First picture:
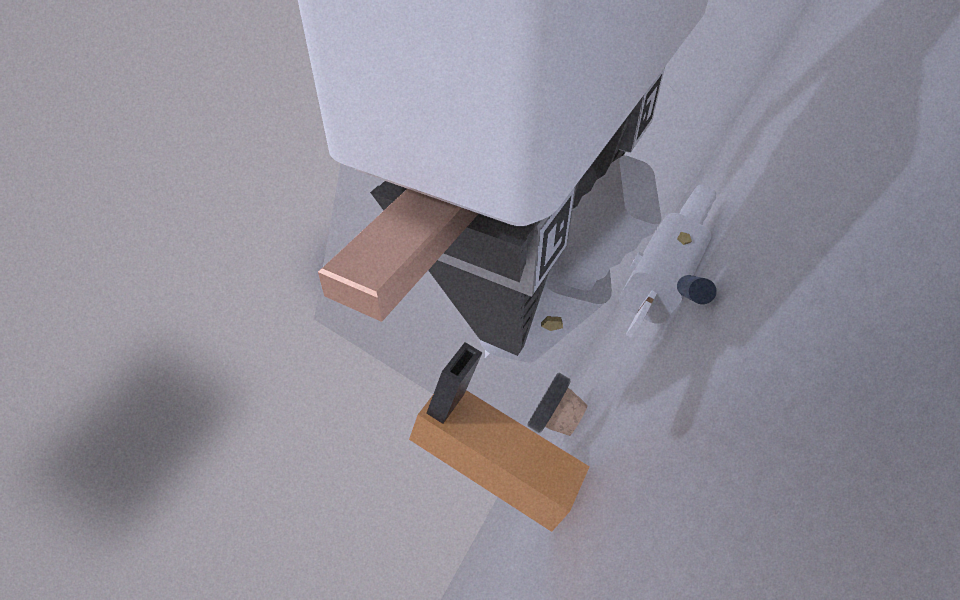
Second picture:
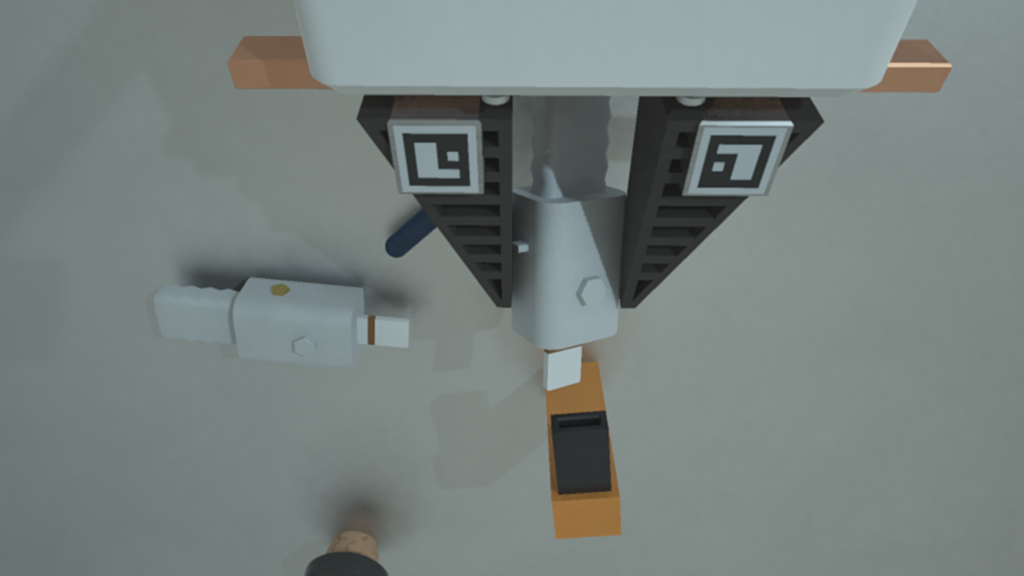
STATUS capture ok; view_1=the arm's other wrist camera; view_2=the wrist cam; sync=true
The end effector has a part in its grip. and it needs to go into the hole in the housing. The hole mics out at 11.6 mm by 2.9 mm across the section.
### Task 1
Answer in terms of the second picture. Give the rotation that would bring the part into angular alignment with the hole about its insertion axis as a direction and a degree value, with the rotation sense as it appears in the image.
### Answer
clockwise 30 deg

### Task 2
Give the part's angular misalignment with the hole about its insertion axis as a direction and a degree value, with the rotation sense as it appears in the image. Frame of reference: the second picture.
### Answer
anticlockwise 30 deg

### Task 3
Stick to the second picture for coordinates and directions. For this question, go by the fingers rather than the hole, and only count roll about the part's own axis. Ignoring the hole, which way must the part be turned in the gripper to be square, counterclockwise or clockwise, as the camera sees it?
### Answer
It must be turned clockwise in the gripper.

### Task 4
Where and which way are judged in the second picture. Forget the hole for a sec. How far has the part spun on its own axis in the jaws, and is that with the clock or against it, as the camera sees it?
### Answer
30 degrees against the clock

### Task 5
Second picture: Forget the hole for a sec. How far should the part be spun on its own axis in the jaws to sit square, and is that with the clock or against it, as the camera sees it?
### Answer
30 degrees with the clock

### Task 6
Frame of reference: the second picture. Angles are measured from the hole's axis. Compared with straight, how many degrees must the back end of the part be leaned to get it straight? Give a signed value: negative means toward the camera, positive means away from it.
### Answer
-13°

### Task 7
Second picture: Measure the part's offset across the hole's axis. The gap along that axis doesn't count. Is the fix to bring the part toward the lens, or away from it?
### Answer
Toward the lens, 4.8 mm.

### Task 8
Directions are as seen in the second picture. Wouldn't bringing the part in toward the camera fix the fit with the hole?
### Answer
Yes

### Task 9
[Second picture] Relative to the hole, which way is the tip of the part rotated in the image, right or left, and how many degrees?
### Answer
Left, 6 degrees

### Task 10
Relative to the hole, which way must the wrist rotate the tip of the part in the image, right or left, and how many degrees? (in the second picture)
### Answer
Right, 6 degrees

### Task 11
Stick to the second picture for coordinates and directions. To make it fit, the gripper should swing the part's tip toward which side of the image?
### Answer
Right

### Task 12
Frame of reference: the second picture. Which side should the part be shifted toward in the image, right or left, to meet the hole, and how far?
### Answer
Right, 3.9 mm

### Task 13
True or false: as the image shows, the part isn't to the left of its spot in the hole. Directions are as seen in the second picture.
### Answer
False

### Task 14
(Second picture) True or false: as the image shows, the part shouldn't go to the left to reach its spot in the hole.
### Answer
True
